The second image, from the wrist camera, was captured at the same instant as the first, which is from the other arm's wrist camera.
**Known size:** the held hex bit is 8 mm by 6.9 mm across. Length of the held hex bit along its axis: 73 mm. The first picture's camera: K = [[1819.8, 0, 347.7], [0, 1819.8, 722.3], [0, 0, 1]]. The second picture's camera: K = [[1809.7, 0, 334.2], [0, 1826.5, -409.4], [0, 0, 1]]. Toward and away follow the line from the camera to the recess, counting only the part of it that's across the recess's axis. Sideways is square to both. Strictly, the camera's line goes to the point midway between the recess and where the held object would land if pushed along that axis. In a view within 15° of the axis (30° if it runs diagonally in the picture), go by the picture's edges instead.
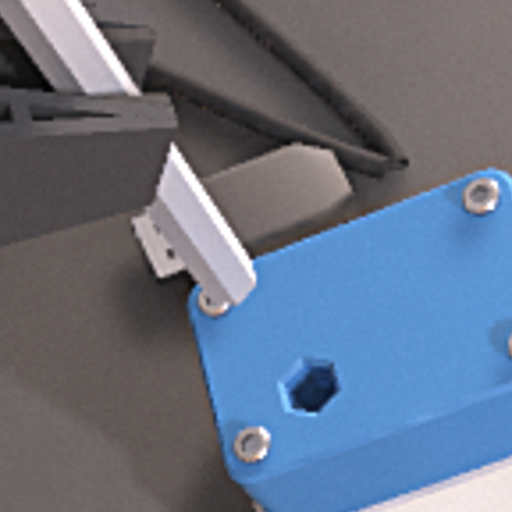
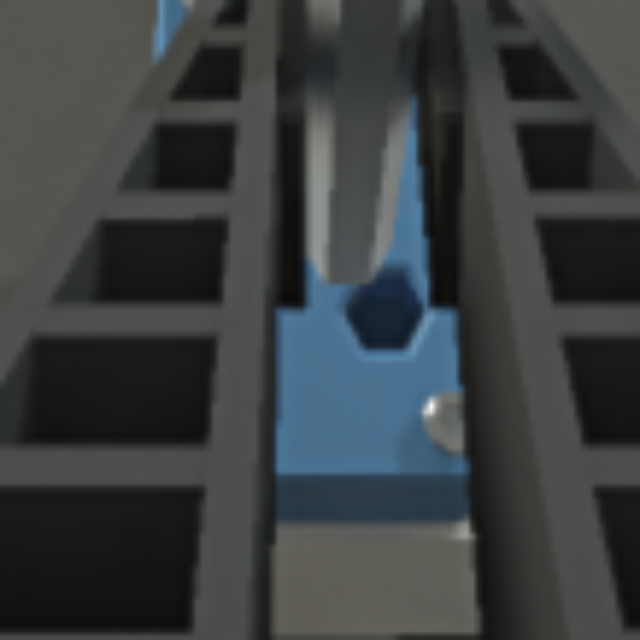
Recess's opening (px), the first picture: (308, 386)
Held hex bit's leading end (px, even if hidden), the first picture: (232, 282)
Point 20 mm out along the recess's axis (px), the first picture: (266, 329)
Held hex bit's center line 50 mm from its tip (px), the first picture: (94, 85)
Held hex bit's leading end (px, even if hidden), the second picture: (347, 246)
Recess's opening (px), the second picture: (385, 310)
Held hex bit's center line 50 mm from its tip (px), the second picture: (365, 17)
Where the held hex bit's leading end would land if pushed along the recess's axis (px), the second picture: (343, 324)
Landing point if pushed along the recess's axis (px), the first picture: (293, 365)
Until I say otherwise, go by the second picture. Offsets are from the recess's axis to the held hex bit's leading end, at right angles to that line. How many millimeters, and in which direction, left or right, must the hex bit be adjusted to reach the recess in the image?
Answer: 4 mm, right
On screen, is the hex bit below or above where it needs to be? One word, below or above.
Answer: below
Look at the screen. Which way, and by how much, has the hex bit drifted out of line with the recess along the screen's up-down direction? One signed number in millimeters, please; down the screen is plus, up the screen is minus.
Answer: +1 mm
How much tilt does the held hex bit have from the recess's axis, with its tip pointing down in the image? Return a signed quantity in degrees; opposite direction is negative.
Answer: 1
